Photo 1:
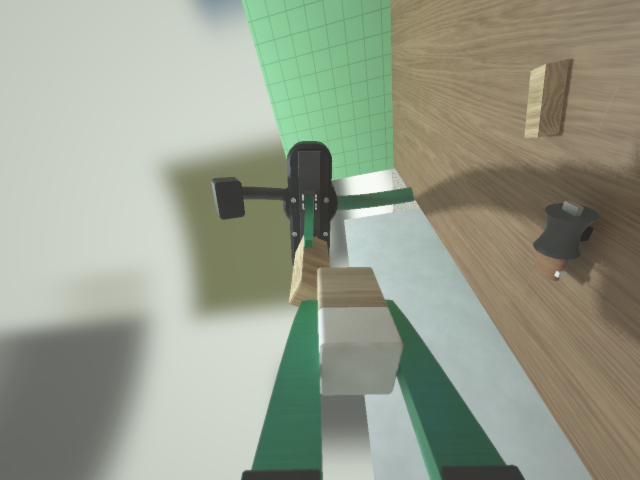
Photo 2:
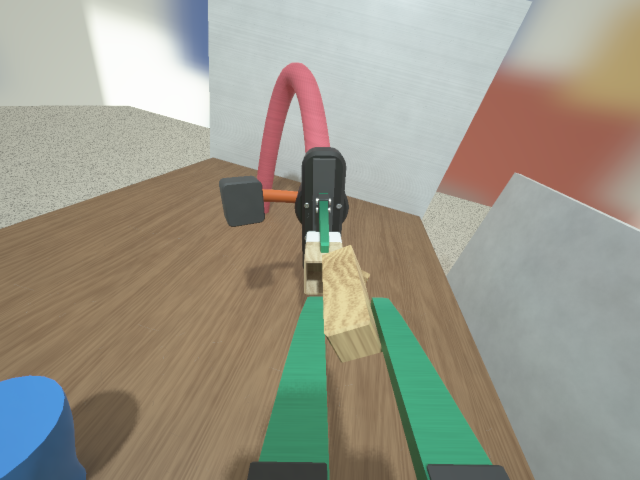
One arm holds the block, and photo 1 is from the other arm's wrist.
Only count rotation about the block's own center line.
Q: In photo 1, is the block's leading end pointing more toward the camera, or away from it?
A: toward

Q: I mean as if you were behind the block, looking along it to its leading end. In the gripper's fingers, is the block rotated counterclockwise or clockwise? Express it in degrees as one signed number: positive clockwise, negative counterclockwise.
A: -24.2

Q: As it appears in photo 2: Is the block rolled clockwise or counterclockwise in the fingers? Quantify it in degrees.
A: counterclockwise, 24.2°
